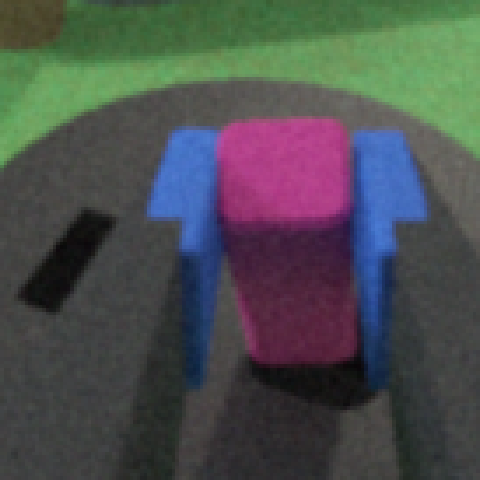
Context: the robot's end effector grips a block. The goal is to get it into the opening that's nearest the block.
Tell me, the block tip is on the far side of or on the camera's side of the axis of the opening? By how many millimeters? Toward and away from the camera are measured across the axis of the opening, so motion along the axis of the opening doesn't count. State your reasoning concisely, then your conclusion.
Tip at (302, 317), opening at (326, 346)
Gap along the axis ≈ 5.5 mm
Pushed straight in, it lands at (302, 339)
Its miss has a component of 6.1 px away from the camera
Scale that way ≈ 5.19 px/mm
Offset = 6.1 / 5.19 = 1.2 mm
Answer: 1.2 mm to the far side
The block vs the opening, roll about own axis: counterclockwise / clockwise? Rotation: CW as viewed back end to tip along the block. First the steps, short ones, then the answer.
Across its tip, its midline runs from (256, 319) to (349, 316)
Matched to the opening, that would run from (260, 304) to (346, 331)
So it's rolled about 22° counterclockwise
Answer: Counterclockwise
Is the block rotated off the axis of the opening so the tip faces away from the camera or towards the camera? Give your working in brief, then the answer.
If it were straight, the block would be seen about 37° from end-on
It's seen about 26° from end-on
Its back end leans 37 - 26 = 11° towards the camera, so its tip points away from the camera
Answer: Away
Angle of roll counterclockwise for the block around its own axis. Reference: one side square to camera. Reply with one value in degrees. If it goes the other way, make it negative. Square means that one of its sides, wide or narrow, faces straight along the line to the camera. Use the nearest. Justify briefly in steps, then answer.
Across its tip, its midline runs from (256, 319) to (349, 316)
Square to the camera, that would run from (256, 323) to (348, 311)
So it's rolled about 6° clockwise
Answer: -6
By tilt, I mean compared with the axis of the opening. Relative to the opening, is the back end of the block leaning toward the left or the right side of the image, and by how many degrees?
Toward the left side, 4 degrees
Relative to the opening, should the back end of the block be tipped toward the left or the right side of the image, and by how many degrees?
Toward the right side, 4 degrees
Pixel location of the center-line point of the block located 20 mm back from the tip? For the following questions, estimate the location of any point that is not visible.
(293, 252)
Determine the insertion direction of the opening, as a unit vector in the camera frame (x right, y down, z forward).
[0.00, 0.83, 0.56]
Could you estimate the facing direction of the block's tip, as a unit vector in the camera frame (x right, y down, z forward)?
[0.07, 0.70, 0.71]
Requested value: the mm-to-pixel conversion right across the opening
6.6
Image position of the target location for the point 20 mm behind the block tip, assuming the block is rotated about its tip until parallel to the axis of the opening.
(304, 229)
